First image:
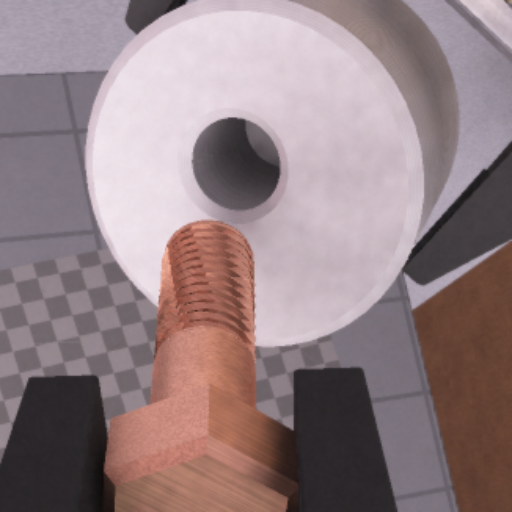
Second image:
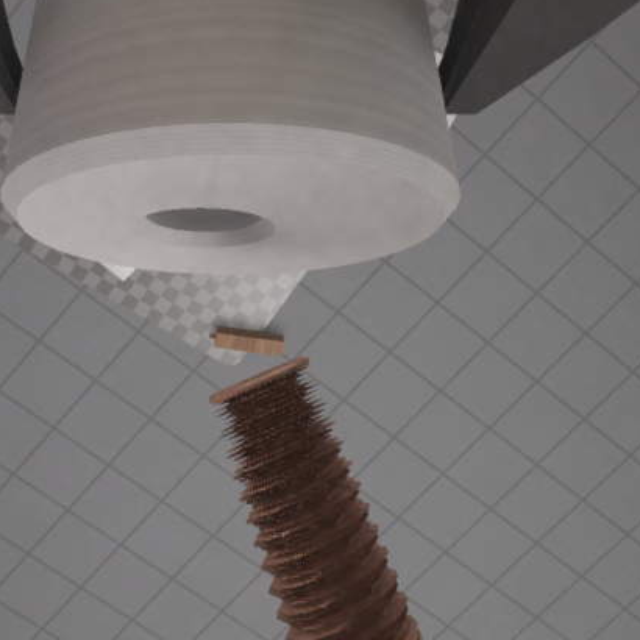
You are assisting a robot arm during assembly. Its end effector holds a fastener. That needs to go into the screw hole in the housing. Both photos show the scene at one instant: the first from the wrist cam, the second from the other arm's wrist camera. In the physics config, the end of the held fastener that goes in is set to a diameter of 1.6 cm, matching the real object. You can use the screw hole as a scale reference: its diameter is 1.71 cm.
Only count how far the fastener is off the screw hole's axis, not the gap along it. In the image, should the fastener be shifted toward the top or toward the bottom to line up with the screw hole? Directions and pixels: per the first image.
Toward the top
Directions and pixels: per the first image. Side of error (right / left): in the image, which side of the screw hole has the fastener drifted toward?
Right
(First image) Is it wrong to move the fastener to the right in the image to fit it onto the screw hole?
Yes
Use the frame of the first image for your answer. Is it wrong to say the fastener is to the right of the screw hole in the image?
No
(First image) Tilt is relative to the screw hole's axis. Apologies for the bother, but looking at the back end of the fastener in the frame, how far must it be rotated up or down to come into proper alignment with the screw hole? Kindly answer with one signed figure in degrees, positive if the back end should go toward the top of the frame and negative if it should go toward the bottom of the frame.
+14°
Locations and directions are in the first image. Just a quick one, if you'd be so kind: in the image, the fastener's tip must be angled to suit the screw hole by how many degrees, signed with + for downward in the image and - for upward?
+14°
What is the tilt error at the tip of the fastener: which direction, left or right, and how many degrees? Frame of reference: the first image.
Left, 16°
